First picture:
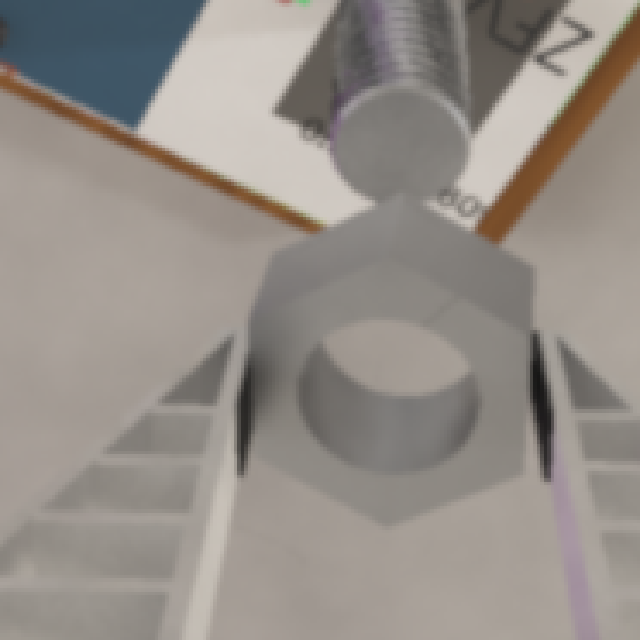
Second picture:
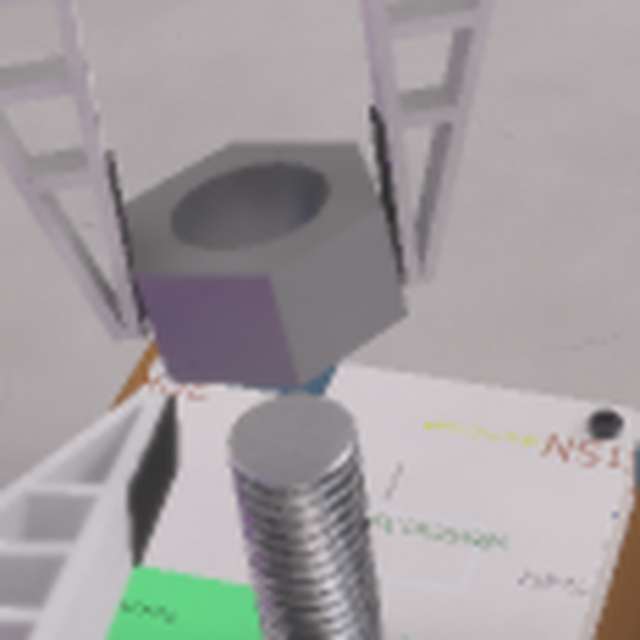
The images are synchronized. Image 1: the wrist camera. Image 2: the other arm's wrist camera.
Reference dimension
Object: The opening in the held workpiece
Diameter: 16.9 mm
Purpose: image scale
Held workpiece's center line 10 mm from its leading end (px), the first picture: (392, 378)
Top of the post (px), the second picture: (291, 435)
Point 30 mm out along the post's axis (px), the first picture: (398, 318)
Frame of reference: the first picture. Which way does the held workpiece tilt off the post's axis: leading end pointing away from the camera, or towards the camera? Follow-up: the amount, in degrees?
8° away
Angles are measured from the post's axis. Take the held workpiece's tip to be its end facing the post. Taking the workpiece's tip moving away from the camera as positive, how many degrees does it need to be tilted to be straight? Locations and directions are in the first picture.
-8°
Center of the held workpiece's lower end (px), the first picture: (402, 324)
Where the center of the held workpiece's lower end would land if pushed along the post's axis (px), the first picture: (403, 195)
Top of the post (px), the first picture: (400, 149)
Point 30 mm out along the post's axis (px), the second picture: (260, 231)
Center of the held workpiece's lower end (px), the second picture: (280, 313)
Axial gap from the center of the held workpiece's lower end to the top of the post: 23.4 mm
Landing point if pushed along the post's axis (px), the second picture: (303, 469)
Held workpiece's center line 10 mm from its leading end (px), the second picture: (258, 234)
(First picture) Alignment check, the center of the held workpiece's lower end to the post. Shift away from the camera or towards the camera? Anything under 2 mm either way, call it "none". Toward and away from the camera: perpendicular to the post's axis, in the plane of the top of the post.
Towards
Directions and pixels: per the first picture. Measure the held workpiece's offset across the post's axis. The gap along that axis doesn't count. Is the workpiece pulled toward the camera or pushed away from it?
pushed
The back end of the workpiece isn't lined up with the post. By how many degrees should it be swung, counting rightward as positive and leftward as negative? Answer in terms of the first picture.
+5°
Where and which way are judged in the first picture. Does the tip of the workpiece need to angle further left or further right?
Further left
